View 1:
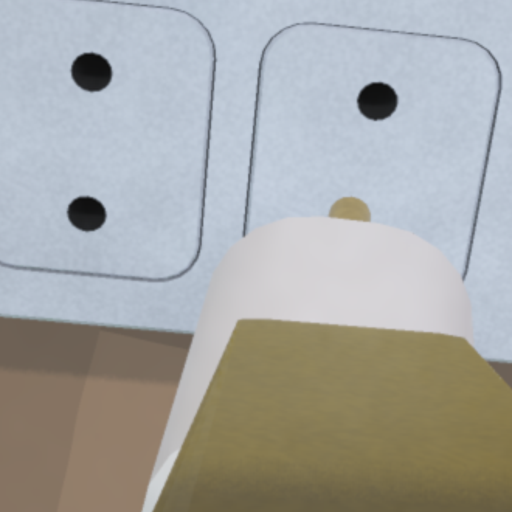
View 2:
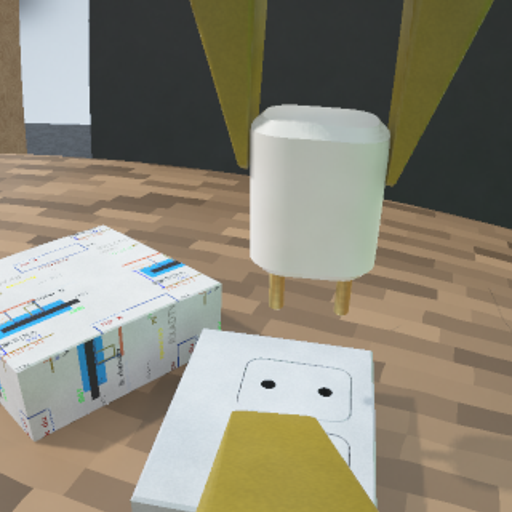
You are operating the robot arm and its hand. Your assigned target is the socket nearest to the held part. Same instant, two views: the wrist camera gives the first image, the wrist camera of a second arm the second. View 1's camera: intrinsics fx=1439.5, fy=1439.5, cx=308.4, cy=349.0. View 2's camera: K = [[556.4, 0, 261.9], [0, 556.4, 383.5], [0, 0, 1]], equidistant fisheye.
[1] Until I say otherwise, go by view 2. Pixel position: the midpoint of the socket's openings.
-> (296, 388)
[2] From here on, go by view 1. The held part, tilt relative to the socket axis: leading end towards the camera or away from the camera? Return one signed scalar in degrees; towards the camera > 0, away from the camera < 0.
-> -3
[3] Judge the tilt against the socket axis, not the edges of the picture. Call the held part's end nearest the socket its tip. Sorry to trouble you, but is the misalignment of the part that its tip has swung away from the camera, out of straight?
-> Yes
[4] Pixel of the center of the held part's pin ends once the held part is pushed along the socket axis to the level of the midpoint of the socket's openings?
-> (333, 173)
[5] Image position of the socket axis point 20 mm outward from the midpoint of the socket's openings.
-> (374, 243)
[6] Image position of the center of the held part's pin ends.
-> (339, 296)
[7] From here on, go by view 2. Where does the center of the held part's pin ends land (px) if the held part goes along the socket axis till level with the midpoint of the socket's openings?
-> (297, 396)
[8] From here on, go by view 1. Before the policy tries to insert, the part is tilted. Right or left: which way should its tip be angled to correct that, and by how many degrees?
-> Left, 4 degrees
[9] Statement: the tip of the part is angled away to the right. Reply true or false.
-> true
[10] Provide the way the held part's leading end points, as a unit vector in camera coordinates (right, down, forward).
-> [0.07, -0.47, 0.88]
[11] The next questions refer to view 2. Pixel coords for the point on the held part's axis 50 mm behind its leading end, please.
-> (320, 143)
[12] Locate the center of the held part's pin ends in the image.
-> (308, 309)
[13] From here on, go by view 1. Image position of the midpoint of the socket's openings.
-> (367, 172)
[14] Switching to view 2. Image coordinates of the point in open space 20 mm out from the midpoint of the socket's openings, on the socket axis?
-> (303, 337)
